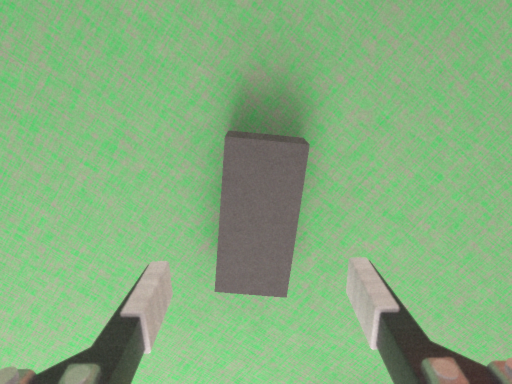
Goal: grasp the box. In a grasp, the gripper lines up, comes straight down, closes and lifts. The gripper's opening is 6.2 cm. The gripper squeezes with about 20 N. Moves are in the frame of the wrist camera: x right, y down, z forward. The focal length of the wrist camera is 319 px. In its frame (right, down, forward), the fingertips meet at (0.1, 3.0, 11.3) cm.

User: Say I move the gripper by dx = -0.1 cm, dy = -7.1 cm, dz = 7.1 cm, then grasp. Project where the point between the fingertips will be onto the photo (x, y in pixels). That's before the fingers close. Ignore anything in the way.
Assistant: (256, 120)

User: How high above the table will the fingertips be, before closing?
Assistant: 0.5 cm

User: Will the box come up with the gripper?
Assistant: No

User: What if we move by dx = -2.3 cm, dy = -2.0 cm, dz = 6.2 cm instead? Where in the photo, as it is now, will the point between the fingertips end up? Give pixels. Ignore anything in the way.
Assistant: (215, 210)

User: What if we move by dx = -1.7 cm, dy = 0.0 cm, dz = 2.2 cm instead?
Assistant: (218, 263)

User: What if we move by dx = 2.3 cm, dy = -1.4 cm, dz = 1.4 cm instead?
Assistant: (317, 232)
